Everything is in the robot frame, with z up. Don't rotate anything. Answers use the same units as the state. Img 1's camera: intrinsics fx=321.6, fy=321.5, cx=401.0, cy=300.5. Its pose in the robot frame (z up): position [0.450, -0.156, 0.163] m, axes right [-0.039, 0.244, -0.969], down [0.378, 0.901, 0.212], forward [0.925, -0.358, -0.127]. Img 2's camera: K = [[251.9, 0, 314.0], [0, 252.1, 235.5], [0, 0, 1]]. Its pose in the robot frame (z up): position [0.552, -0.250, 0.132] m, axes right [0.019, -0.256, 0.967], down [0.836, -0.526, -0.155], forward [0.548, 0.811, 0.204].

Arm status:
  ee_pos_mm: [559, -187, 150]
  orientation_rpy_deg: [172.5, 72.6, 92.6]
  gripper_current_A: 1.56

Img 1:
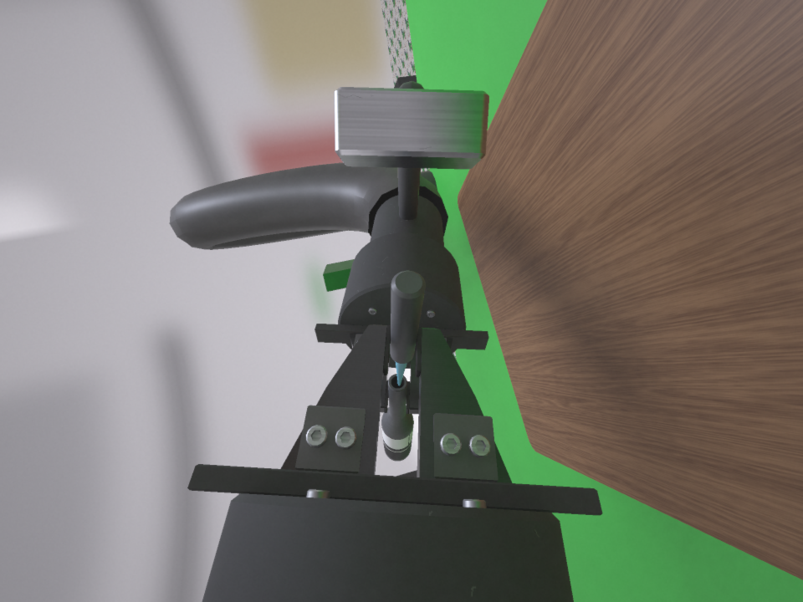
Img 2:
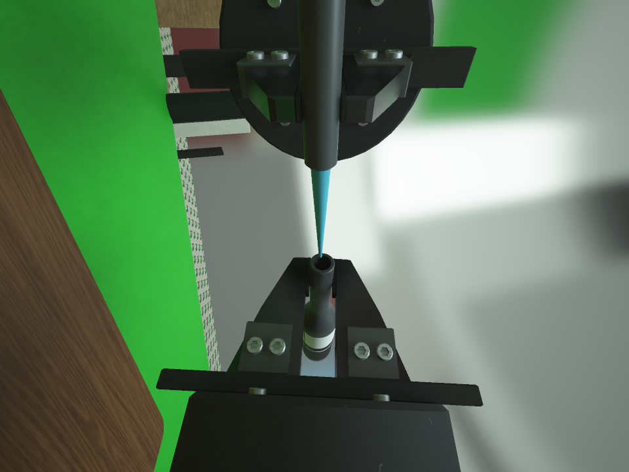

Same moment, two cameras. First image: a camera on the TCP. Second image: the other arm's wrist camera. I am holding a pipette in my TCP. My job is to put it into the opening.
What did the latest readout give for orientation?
[172.5, 72.6, 92.6]
